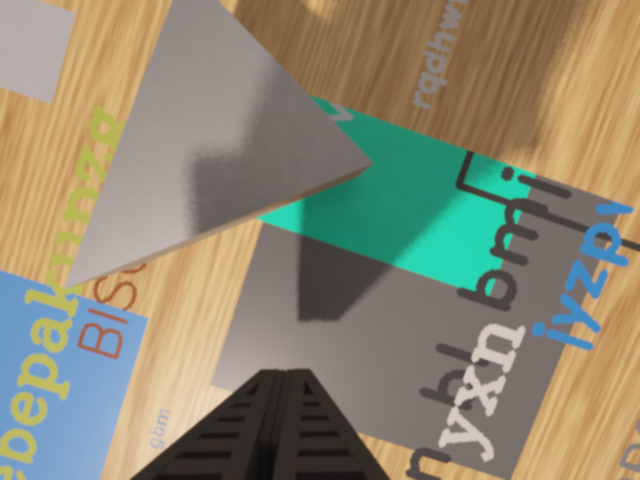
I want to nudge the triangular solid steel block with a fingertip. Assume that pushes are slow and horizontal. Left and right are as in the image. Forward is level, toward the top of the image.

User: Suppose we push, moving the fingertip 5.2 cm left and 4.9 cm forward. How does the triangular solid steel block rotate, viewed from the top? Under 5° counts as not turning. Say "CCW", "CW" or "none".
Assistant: CW

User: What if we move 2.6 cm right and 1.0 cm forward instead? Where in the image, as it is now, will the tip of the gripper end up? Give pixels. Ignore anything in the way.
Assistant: (377, 359)
